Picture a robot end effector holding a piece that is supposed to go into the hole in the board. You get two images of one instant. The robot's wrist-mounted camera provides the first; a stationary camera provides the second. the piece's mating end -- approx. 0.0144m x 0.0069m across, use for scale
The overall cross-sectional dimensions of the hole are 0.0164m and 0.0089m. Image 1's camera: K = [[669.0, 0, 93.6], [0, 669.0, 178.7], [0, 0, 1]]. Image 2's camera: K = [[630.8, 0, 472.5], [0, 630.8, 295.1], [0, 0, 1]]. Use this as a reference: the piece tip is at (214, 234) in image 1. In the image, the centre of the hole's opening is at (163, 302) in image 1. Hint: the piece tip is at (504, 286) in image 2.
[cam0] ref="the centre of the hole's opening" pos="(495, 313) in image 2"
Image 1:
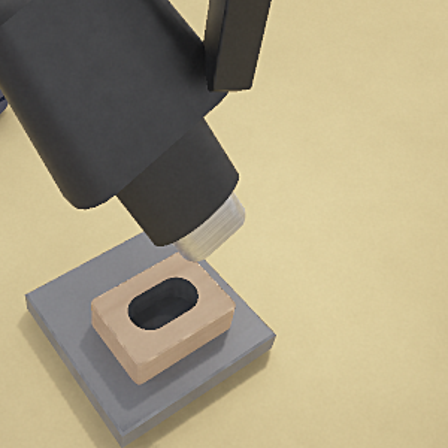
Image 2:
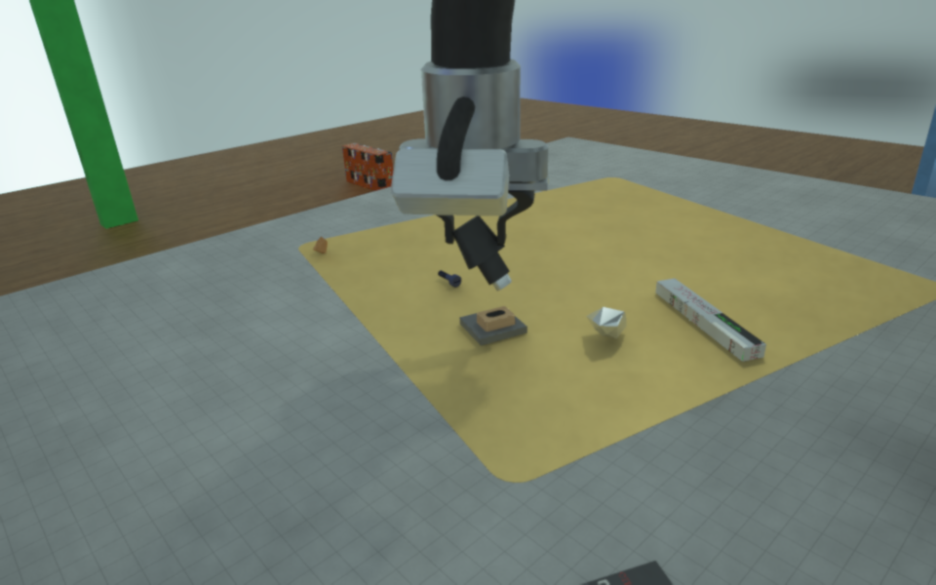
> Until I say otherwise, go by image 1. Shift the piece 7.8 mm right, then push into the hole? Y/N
No. That move goes the wrong way. Tilt the piece's back end 32 degrees right, pivoting on its lower end. Twist it 3 degrees counterclockwise, as seen from its back end. Shift the piece 7.8 mm left. Then push it straight in.

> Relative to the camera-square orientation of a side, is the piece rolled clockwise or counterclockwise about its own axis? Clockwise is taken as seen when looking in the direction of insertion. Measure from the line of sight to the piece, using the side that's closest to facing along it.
Counterclockwise

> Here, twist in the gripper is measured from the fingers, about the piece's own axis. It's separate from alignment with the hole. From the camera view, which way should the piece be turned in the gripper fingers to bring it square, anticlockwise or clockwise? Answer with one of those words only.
clockwise

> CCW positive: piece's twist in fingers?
+28°
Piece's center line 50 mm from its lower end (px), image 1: (61, 16)
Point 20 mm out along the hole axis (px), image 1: (169, 244)
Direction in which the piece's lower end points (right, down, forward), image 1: [0.53, 0.66, 0.53]
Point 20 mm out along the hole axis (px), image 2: (494, 290)
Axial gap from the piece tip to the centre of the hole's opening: 25.0 mm
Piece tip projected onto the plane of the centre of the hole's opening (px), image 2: (505, 314)
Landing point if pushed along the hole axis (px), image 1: (200, 308)

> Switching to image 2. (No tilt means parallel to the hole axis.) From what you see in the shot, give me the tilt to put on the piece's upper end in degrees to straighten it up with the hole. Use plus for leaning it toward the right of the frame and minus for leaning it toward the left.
30°
